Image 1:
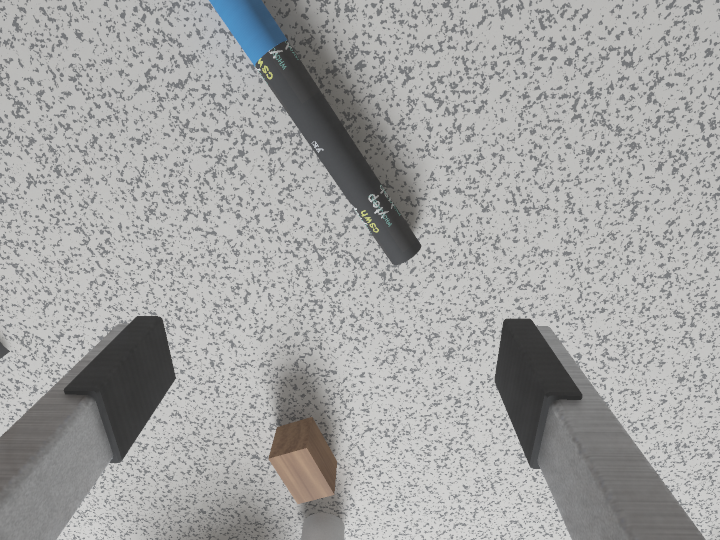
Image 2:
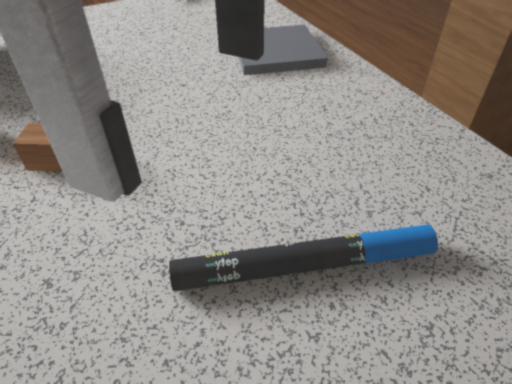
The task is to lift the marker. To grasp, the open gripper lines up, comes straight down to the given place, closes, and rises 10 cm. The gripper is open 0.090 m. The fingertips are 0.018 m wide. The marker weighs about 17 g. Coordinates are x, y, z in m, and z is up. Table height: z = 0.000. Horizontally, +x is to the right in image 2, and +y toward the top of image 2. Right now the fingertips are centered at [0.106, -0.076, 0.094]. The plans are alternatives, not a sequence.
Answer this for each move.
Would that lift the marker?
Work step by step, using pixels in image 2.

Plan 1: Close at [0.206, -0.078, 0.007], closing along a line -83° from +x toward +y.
Open fingertips: [364, 187] and [426, 319]
Their height above the table: 0.007 m
Way in: clear.
The fingers overlap it by 0.010 m from their tips.
Width at the pads: 0.016 m
Once gripped, the pads press on it head-on.
Weight: about 17 g
Center of mass: [306, 256], 0.048 m horizontally from the middle of where it's gripped
The pads can hold that.
Answer: Yes

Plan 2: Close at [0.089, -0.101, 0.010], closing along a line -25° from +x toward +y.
Open fingertips: [99, 248] and [251, 312]
Their height above the table: 0.010 m
Way in: clear.
The fingers overlap it by 0.006 m from their tips.
They meet a corner or a slope.
That's too steep for friction to hold.
Answer: No

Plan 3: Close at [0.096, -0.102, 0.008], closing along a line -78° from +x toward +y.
Open fingertips: [177, 216] and [191, 370]
Their height above the table: 0.008 m
Way in: clear.
The fingers overlap it by 0.008 m from their tips.
Width at the pads: 0.015 m
Once gripped, the pads press on it about 5° from head-on.
Weight: about 17 g
Center of mass: [306, 256], 0.065 m horizontally from the middle of where it's gripped
The pads can hold that.
Answer: Yes

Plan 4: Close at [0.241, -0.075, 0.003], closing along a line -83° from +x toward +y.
Open fingertips: [418, 189] and [495, 318]
Their height above the table: 0.003 m
Way in: clear.
Between the pads: nothing. They close 0.004 m to the side of it.
Answer: No
